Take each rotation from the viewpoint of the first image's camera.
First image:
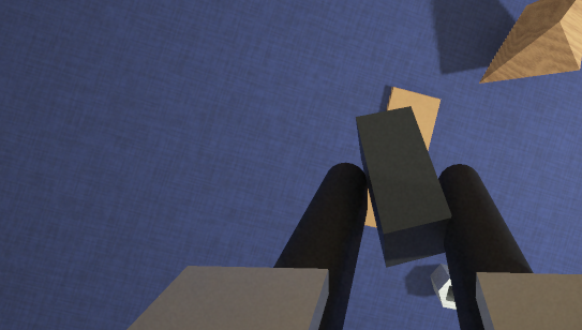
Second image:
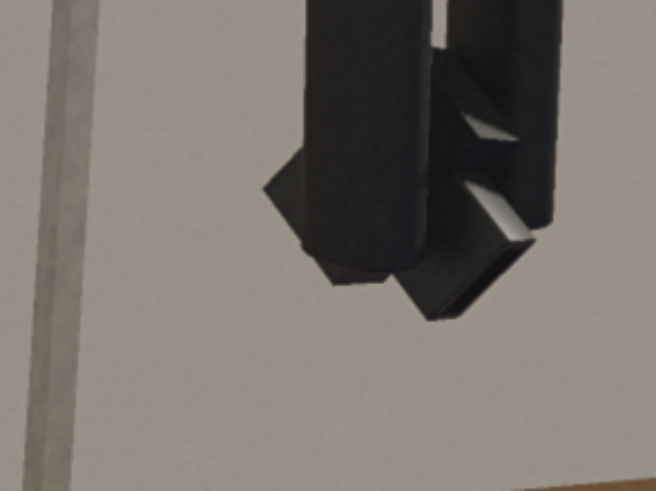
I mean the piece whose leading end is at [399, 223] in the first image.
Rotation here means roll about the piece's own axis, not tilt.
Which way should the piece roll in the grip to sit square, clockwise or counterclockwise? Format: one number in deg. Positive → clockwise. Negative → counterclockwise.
15
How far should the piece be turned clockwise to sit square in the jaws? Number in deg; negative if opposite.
15
